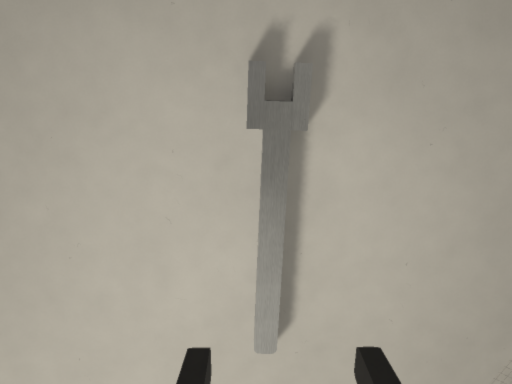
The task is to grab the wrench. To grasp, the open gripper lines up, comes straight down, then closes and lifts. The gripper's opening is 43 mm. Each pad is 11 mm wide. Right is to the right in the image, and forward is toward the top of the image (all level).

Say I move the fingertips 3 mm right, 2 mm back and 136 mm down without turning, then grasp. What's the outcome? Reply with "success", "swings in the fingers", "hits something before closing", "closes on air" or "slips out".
closes on air

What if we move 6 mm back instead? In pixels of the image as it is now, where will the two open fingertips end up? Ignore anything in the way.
(211, 375) and (353, 374)

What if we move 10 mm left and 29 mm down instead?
(193, 302) and (308, 302)

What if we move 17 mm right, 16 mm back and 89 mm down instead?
(260, 263) and (338, 263)

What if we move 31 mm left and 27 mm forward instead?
(93, 278) and (250, 278)

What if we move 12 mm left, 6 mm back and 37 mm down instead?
(191, 304) and (299, 304)

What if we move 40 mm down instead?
(221, 287) and (327, 287)

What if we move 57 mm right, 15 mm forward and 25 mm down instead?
(378, 270) and (498, 270)
